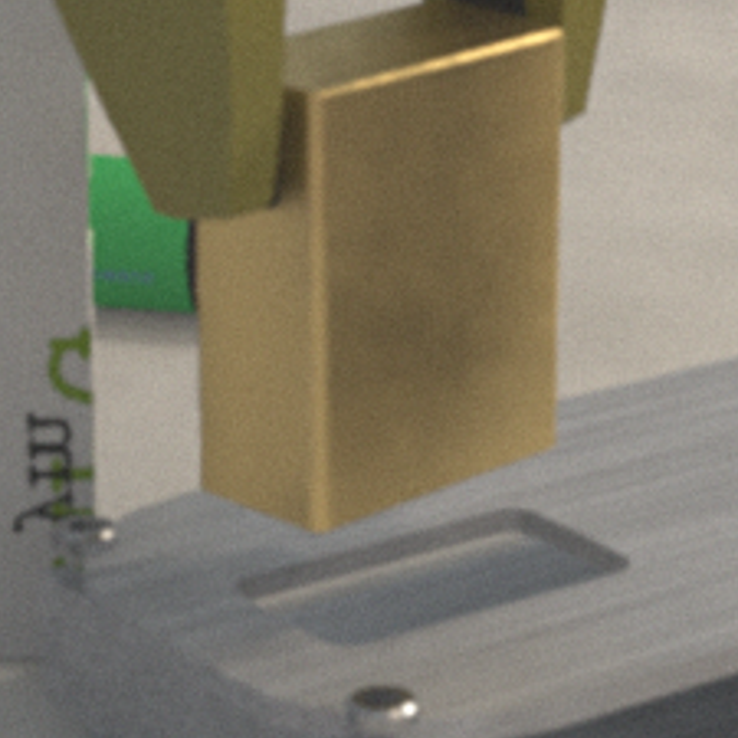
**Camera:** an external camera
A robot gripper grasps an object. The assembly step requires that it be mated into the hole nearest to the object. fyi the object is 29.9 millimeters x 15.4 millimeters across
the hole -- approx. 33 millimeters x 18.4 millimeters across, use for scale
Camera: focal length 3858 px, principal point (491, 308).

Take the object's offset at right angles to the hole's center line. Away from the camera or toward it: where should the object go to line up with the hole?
Away from it

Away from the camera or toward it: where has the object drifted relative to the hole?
Toward it

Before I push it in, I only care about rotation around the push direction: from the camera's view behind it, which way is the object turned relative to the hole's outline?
Counterclockwise

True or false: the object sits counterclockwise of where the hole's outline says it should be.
True.

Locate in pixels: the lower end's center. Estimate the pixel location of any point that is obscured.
(381, 466)

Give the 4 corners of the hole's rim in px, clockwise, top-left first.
(220, 583), (518, 503), (644, 565), (340, 652)

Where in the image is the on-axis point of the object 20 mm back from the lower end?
(381, 246)

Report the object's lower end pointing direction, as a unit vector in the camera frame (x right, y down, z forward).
[-0.01, 0.95, 0.32]

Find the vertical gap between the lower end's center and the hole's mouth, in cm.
1.16

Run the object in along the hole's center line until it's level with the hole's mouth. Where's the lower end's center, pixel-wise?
(380, 590)

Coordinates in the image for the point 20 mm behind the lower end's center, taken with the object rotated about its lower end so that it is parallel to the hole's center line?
(381, 246)

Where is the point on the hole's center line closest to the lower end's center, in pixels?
(434, 451)

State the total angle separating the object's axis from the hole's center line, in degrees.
0
